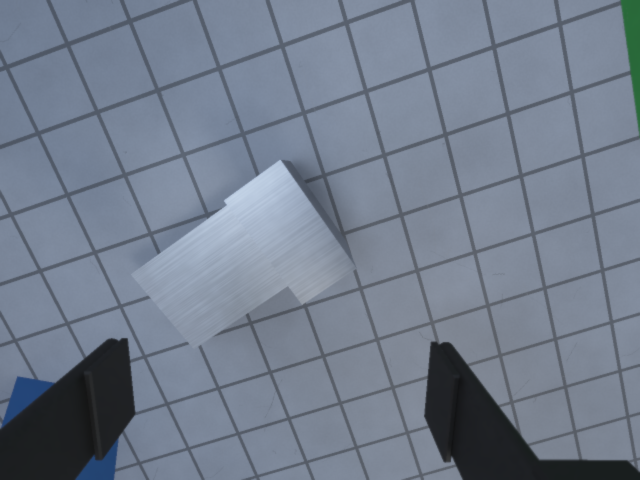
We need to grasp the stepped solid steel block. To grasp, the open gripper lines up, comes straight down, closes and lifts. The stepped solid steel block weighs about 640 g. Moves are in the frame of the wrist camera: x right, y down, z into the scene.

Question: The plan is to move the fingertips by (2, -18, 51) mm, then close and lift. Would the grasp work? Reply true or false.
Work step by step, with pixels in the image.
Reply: Open fingertips: (200, 286) and (394, 289)
Their height above the table: 23 mm
Way in: clear.
The fingers overlap it by 24 mm from their tips.
They meet a corner or a slope.
That's too steep for friction to hold.
Answer: false

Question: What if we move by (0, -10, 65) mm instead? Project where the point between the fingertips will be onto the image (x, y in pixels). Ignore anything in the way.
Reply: (296, 302)

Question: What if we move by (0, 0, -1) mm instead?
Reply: (280, 378)

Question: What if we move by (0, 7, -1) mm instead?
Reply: (280, 405)

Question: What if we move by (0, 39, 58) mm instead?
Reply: (294, 416)

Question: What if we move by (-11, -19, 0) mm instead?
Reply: (242, 309)

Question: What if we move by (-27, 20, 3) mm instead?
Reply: (188, 442)
